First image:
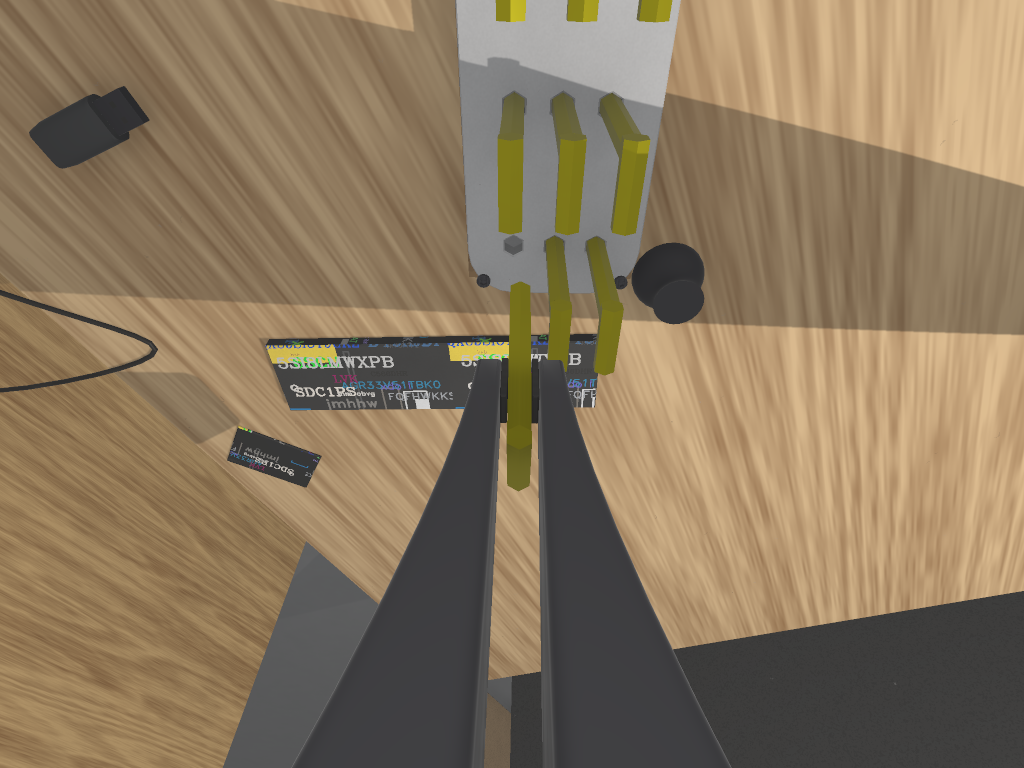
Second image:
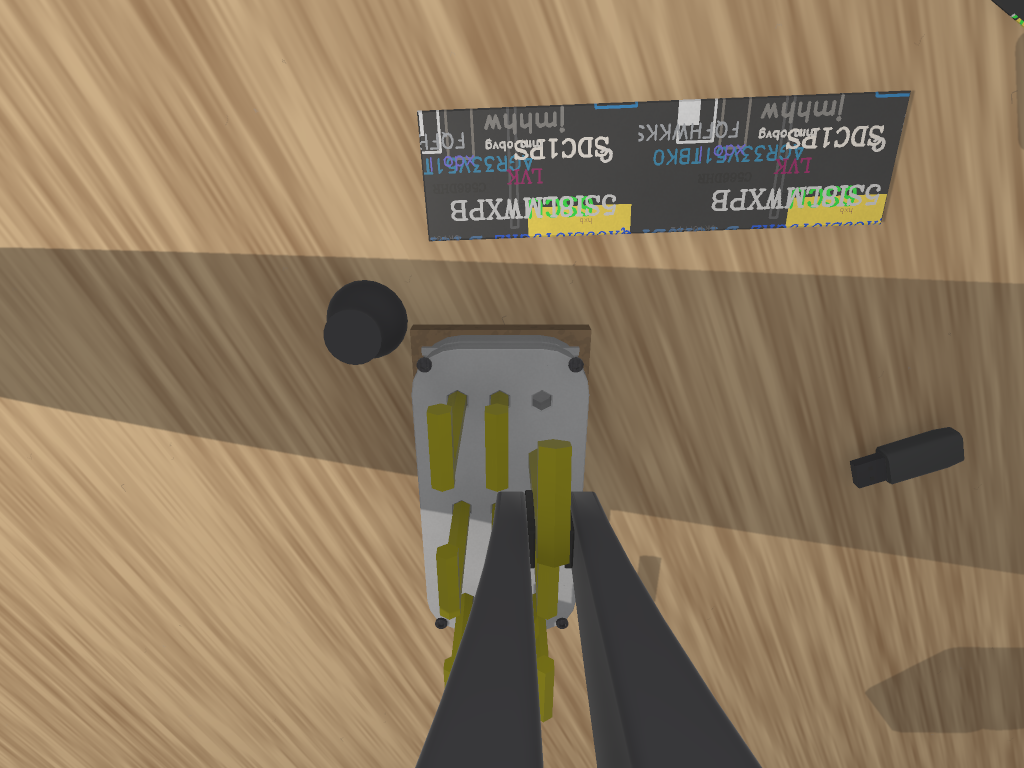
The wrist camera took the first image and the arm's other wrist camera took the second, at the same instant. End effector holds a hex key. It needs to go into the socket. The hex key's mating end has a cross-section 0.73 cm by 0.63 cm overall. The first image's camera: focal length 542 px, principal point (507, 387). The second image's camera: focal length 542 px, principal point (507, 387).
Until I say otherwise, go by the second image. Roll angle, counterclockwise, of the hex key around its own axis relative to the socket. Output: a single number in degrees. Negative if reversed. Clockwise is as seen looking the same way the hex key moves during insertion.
0

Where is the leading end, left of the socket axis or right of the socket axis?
Left

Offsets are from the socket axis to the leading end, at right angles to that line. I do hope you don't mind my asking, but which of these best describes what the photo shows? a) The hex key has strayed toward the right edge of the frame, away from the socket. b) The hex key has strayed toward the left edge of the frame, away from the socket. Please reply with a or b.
b

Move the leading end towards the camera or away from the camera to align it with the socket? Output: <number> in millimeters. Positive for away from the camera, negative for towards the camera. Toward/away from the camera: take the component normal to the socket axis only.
-2

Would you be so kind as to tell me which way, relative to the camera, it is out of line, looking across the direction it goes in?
Away from the camera

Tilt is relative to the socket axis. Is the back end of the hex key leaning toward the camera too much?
Yes

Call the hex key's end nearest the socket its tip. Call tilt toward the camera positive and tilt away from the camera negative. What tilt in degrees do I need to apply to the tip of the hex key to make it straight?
+14°
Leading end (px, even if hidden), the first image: (520, 288)
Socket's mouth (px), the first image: (513, 245)
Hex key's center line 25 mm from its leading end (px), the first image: (519, 349)
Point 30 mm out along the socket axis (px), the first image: (511, 285)
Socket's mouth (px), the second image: (541, 401)
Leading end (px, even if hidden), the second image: (538, 458)
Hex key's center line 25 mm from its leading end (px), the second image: (543, 486)
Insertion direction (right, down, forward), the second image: [0.00, -0.40, 0.92]
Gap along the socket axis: 36 mm
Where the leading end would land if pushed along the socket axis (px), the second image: (533, 407)
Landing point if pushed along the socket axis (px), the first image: (521, 240)

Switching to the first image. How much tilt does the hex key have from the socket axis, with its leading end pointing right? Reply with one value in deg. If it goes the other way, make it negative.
-1
